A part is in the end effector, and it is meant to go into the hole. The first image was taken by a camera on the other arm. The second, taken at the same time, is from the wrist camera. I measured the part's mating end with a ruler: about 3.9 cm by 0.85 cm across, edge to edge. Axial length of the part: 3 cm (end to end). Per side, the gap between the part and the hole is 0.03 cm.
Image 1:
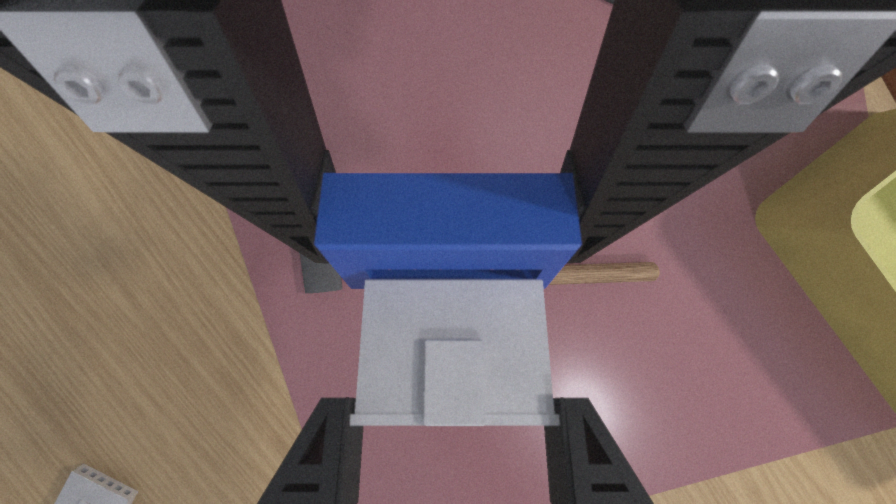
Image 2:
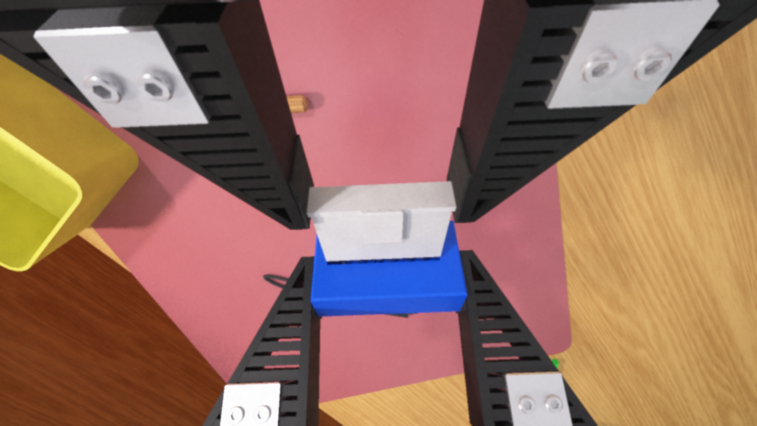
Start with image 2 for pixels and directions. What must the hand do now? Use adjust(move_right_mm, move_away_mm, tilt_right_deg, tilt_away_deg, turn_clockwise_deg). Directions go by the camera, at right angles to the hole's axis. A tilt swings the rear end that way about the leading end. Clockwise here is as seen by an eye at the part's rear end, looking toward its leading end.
adjust(0.0, 0.0, 0, 0, 0)
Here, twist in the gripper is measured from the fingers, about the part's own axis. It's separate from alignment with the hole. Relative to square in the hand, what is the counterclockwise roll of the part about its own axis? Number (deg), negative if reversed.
0
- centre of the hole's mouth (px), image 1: [453, 275]
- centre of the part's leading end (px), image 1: [453, 284]
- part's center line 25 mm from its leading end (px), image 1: [454, 400]
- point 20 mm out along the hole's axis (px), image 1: [454, 364]
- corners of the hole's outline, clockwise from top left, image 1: [364, 269], [543, 269], [534, 281], [371, 281]
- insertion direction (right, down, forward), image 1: [0.00, -0.93, 0.36]
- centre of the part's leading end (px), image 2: [382, 248]
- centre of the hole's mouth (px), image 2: [383, 251]
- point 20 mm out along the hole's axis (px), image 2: [381, 220]
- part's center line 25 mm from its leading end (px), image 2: [381, 206]
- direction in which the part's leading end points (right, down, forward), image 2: [0.03, 0.57, 0.82]
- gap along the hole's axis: 2.2 mm
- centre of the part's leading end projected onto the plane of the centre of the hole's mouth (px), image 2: [383, 251]
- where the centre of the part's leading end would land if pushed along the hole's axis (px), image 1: [453, 275]
